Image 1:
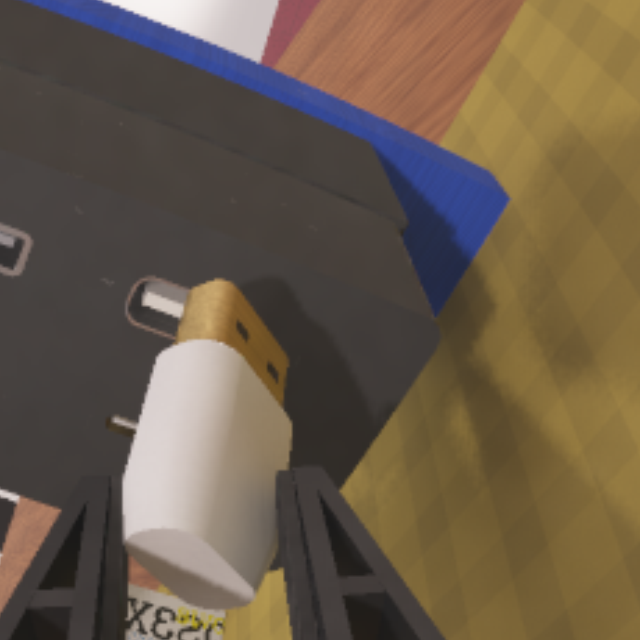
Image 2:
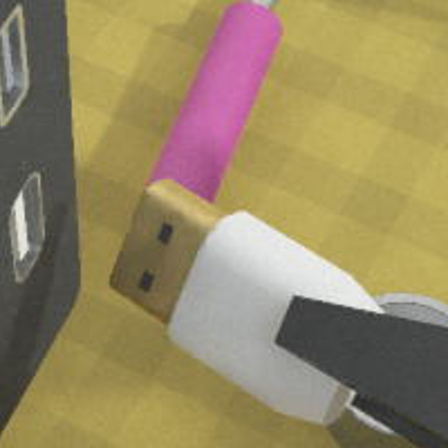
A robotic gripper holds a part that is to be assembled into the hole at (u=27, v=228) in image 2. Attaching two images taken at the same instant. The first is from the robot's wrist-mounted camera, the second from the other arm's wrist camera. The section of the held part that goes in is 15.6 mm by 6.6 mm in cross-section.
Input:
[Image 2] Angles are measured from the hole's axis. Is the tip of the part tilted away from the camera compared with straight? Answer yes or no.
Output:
yes
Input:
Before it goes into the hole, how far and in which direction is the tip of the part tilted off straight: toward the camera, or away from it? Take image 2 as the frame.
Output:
10° away from the camera
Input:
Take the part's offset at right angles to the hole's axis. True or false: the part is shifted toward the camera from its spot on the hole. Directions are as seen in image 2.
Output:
False
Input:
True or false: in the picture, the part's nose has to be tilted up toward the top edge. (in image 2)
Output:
False
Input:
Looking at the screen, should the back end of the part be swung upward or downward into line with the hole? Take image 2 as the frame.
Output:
upward
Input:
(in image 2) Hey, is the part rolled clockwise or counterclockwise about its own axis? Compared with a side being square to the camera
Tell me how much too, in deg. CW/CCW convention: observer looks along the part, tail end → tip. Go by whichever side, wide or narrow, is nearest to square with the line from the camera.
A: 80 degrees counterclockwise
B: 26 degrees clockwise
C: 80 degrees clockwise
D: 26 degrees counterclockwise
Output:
D
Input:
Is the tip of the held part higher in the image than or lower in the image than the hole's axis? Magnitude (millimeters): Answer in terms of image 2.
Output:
4.4 mm higher
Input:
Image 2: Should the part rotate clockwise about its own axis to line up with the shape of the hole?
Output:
no
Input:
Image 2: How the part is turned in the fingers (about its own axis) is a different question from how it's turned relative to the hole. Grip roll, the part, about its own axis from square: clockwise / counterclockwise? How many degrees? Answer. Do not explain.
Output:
31 degrees counterclockwise
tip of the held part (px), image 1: (238, 329)
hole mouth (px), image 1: (189, 317)
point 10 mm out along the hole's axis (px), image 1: (186, 359)
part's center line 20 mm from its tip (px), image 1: (212, 465)
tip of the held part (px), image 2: (138, 233)
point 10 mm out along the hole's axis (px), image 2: (101, 257)
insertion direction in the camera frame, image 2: [-0.92, -0.33, 0.22]
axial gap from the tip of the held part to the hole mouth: 11.5 mm
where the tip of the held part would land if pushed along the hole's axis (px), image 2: (55, 201)
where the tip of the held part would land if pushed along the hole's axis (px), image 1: (236, 282)
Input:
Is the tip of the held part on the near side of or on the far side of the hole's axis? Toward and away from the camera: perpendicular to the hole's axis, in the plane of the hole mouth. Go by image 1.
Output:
near side
